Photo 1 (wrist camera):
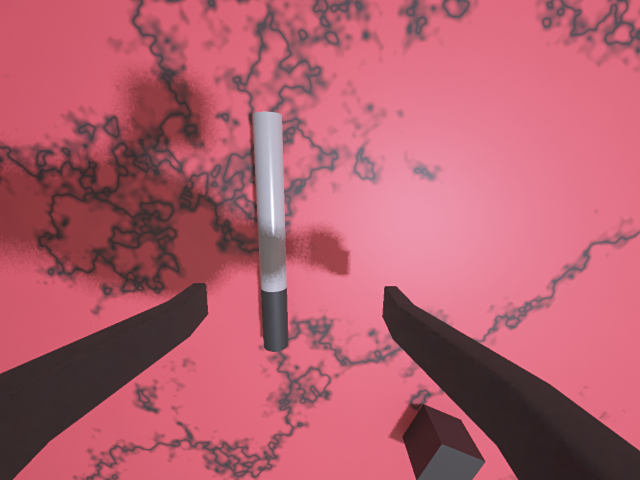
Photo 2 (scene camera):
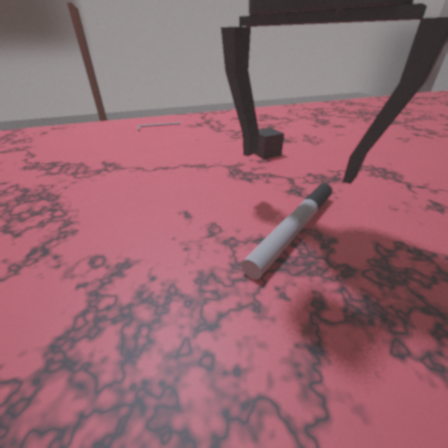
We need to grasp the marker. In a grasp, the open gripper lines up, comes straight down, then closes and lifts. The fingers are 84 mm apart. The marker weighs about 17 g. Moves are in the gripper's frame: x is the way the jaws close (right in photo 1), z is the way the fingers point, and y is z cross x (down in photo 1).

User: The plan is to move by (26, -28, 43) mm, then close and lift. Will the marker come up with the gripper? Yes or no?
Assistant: No

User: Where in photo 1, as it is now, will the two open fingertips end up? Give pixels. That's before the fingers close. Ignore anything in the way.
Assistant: (274, 226) and (413, 229)
